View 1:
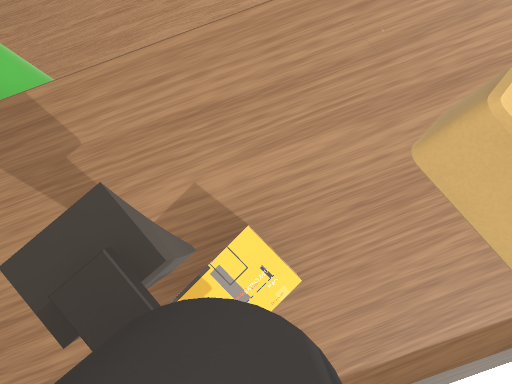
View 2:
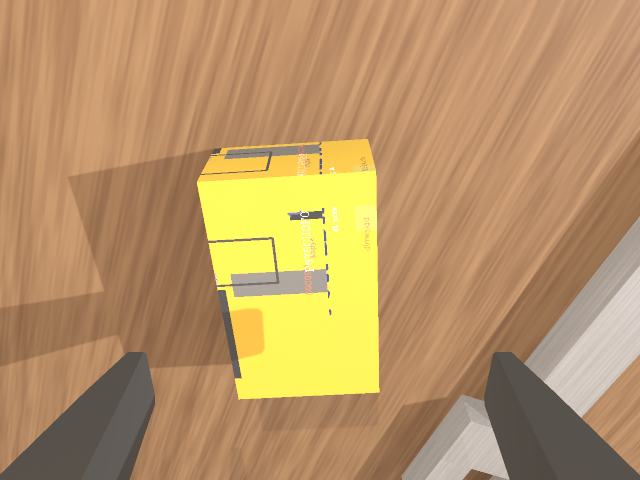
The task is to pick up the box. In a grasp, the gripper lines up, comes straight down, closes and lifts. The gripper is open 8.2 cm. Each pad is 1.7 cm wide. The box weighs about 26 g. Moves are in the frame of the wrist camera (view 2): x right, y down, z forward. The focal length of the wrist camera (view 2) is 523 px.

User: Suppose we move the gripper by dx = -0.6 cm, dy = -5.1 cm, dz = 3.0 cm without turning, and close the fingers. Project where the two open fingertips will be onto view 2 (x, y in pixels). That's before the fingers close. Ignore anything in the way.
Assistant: [162, 179] and [436, 179]

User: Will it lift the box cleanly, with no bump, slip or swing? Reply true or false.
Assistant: true

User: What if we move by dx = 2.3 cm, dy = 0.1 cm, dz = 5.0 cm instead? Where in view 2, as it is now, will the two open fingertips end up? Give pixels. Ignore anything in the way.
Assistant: [267, 339] and [510, 339]

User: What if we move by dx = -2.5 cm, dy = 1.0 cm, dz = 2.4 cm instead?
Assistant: [90, 389] and [374, 389]
